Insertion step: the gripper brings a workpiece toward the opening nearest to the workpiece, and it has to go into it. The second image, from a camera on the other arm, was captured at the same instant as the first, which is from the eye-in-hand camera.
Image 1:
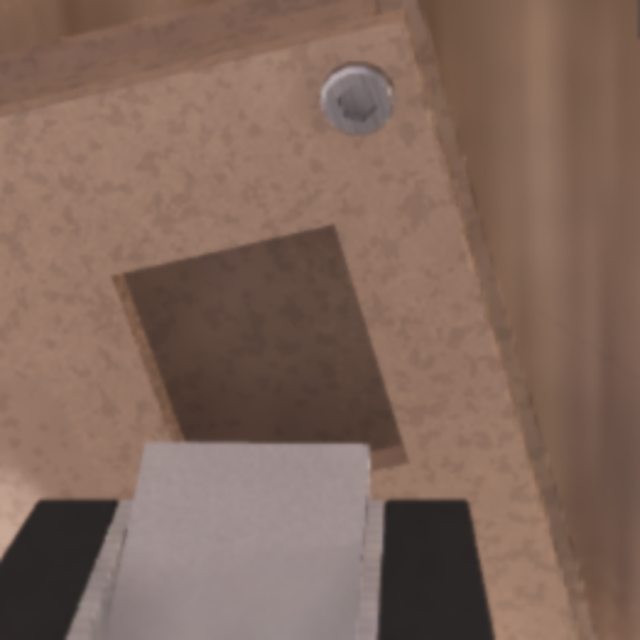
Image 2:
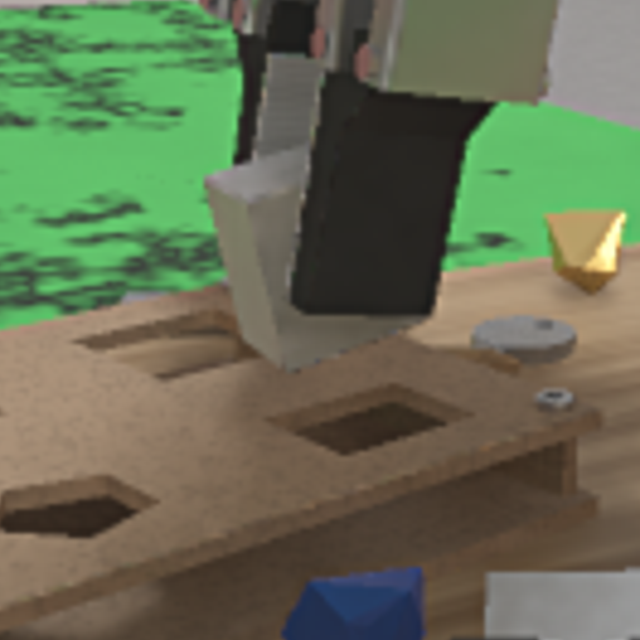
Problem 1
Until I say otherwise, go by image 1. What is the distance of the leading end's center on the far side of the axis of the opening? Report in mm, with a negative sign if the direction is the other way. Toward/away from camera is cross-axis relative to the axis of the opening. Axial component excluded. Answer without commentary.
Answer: 5.9
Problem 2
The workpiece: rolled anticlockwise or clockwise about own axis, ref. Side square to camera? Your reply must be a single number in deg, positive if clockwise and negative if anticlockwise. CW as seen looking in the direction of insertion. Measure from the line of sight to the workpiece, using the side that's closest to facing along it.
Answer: -8
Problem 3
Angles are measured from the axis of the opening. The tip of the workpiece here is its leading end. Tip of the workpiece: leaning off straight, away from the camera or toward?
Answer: Toward
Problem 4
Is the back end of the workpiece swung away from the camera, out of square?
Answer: Yes
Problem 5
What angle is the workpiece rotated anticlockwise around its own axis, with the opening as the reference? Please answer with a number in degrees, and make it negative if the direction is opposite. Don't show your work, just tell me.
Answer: -15
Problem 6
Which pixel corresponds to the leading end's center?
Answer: [266, 532]
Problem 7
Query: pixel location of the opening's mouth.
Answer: [263, 371]
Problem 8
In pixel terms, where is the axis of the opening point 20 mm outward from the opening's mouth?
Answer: [239, 506]
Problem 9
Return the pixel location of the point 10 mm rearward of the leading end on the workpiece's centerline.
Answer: [254, 633]
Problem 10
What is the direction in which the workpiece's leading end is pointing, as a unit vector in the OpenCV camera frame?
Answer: [0.01, -0.56, 0.83]
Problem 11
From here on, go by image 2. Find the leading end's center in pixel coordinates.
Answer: [337, 332]
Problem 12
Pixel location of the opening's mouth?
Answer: [371, 417]
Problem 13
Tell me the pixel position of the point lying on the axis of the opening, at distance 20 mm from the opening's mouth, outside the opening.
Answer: [372, 294]
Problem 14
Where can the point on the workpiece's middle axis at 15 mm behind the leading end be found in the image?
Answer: [315, 241]
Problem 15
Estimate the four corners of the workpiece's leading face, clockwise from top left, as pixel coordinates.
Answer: [249, 343], [379, 295], [424, 322], [290, 373]
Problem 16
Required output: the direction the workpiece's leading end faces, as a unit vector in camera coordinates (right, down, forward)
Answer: [0.14, 0.94, 0.32]
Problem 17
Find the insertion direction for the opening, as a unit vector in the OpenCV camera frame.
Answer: [-0.05, 0.98, 0.20]
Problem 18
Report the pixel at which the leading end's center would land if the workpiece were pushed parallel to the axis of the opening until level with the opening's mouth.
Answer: [336, 427]
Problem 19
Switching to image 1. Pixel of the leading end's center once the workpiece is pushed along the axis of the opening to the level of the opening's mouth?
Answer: [282, 430]
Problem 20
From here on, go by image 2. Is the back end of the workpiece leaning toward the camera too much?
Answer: Yes
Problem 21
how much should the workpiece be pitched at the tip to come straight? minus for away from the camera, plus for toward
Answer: +5°
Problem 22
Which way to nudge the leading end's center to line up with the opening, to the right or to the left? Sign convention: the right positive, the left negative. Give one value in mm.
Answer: 5.2
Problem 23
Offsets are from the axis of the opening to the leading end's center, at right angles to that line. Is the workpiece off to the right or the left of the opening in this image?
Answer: The left
